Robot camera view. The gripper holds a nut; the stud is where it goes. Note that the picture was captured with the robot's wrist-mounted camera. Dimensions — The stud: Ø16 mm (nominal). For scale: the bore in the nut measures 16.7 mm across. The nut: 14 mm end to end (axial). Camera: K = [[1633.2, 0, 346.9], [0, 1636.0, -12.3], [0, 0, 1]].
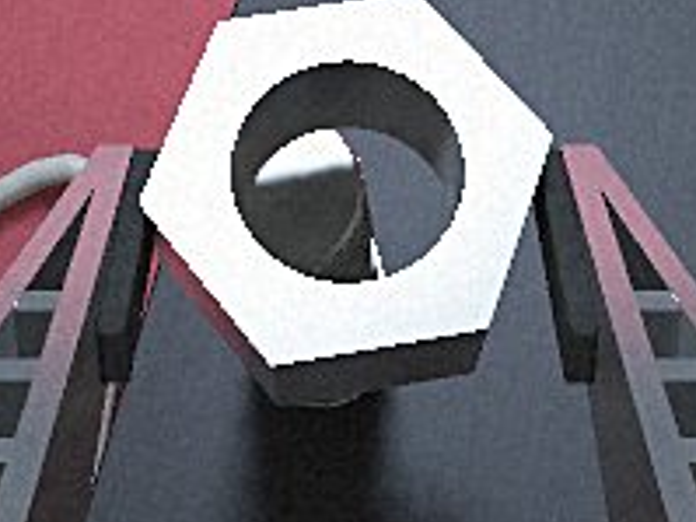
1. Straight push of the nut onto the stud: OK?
Not yet. Swing the nut's back end 4° to the left and 2° away from the viewer, pivoting on its leading end. Move the nut 5.0 mm to the left and 7.7 mm away from the viewer. Then guide it straight on.

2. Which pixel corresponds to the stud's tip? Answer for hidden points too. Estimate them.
[272, 190]

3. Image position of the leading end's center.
[347, 227]

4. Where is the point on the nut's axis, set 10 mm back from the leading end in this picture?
[347, 185]

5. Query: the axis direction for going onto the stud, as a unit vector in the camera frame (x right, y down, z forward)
[0.07, 0.45, 0.89]

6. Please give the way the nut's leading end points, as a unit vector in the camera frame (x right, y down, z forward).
[0.00, 0.44, 0.90]

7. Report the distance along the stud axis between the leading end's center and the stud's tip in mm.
7.7 mm

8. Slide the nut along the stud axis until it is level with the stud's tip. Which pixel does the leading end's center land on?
[354, 258]
